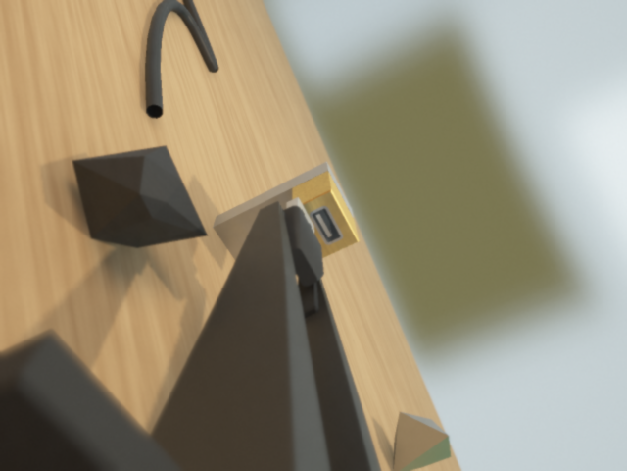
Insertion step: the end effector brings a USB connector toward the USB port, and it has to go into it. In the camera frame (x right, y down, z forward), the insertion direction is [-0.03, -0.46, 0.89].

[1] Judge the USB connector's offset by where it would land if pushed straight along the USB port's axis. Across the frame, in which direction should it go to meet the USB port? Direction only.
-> right
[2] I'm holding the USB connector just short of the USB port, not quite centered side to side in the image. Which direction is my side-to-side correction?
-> Rightward.
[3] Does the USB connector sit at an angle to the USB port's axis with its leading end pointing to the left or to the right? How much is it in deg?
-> 0°
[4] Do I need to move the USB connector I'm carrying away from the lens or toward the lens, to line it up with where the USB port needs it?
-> I need to move it away from the lens.
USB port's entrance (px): (326, 225)
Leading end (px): (300, 214)
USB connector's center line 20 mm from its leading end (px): (301, 243)
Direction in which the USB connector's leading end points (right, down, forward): [-0.03, -0.47, 0.88]
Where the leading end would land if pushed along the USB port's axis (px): (300, 210)
